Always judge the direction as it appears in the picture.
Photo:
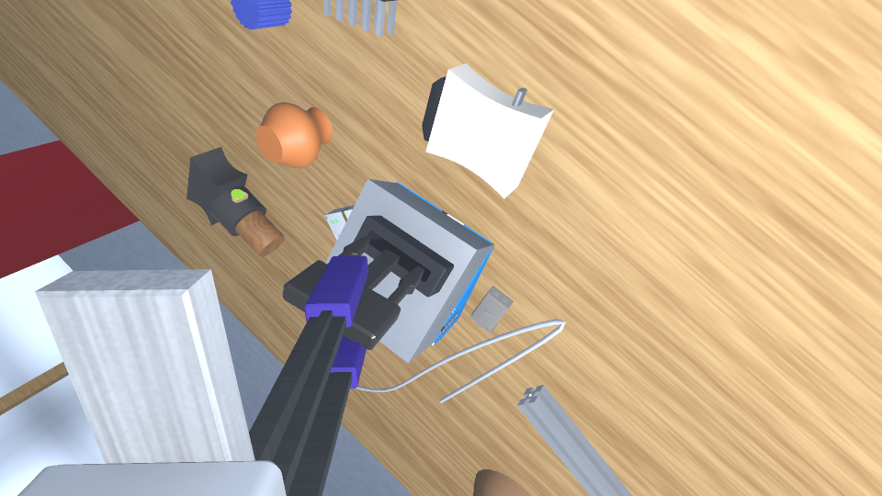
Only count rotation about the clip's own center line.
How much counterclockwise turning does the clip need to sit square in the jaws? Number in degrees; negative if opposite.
22.2
